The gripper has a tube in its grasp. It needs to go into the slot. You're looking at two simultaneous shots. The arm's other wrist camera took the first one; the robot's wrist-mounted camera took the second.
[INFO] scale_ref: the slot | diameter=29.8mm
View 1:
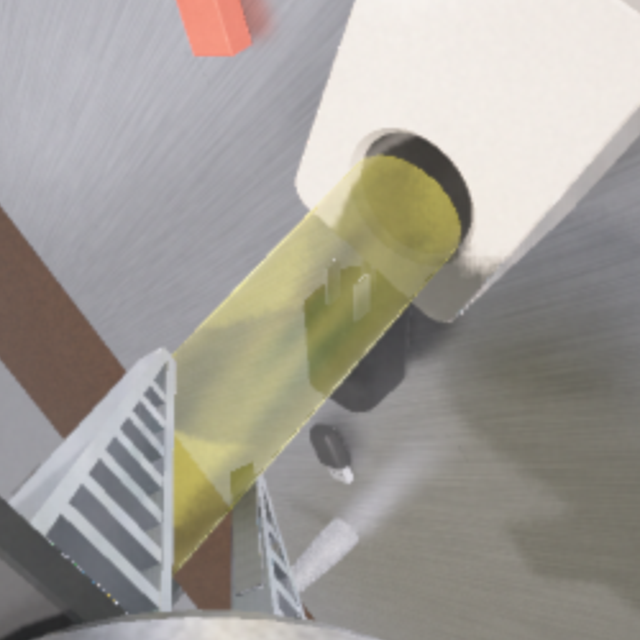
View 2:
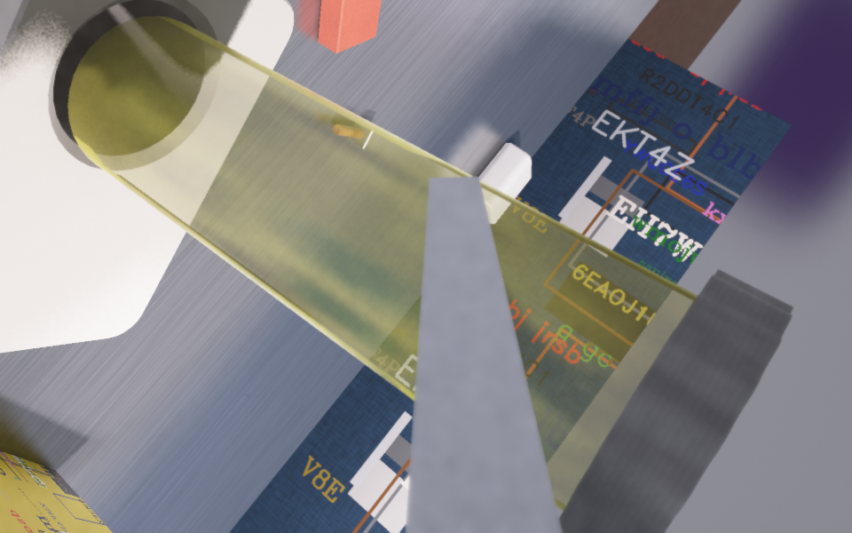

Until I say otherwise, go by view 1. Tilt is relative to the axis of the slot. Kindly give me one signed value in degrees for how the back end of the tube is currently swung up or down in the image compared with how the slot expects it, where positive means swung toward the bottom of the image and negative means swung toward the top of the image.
+7°
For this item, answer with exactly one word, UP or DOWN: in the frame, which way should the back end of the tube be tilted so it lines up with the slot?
UP
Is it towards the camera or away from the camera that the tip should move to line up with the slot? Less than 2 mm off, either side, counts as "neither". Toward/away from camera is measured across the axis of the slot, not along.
neither
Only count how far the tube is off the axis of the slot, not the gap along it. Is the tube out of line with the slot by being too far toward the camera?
Yes
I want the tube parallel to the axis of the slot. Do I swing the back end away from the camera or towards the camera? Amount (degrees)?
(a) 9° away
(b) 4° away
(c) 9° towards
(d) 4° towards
d
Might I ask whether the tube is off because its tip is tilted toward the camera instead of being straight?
Yes
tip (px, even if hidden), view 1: [404, 208]
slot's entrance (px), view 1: [408, 200]
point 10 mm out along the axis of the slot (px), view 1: [379, 224]
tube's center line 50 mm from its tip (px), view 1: [259, 366]
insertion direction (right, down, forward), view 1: [0.72, -0.61, 0.33]
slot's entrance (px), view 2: [143, 87]
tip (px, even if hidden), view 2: [148, 98]
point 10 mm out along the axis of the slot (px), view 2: [180, 116]
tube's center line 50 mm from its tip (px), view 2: [358, 231]
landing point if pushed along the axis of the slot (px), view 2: [136, 90]
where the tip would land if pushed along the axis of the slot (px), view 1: [413, 201]
